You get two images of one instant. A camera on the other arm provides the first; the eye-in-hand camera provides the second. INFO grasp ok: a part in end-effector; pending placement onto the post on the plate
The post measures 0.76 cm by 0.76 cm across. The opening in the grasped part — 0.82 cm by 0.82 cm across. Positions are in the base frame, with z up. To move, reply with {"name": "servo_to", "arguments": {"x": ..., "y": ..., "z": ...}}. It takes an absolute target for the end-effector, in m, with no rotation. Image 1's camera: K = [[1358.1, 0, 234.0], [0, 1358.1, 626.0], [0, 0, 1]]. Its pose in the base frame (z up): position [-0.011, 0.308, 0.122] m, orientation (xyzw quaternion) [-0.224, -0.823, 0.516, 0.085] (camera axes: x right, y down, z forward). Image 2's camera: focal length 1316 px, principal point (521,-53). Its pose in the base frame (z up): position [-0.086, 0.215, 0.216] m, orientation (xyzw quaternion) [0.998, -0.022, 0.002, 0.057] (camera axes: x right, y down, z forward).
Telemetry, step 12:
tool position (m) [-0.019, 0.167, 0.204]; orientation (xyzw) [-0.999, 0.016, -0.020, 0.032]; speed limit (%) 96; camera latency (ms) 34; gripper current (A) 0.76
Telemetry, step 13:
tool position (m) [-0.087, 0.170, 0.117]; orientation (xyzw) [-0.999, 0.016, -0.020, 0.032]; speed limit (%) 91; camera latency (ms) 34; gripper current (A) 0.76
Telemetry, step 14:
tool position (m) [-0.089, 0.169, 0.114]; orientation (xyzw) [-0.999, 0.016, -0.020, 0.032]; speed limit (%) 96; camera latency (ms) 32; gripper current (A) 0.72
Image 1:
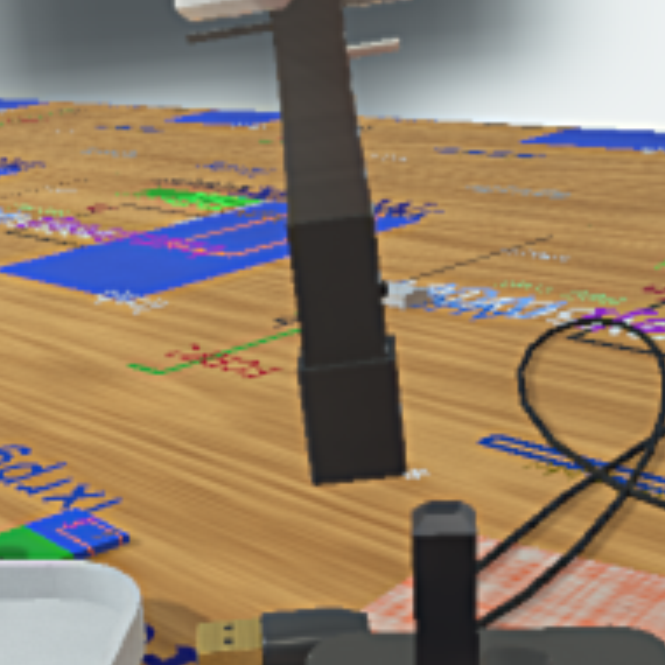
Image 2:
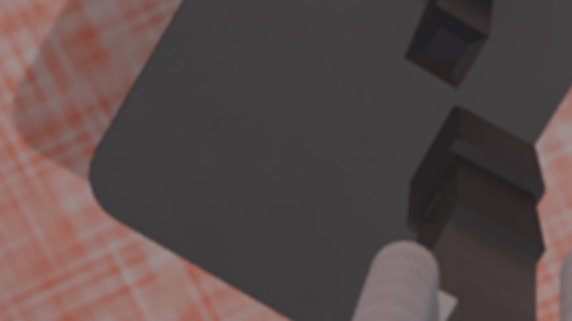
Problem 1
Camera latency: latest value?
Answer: 32 ms

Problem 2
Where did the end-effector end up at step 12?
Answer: [-0.019, 0.167, 0.204]

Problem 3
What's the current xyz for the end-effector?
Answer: [-0.089, 0.169, 0.114]

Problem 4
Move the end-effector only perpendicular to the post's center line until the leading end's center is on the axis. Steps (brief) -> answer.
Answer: Now at [-0.089, 0.169, 0.114]
Move by [-0.003, 0.014, 0.000]
x: -0.089 - 0.003 = -0.092
y: 0.169 + 0.014 = 0.183
z: 0.114 + 0.000 = 0.114
So: {"name": "servo_to", "arguments": {"x": -0.092, "y": 0.183, "z": 0.114}}
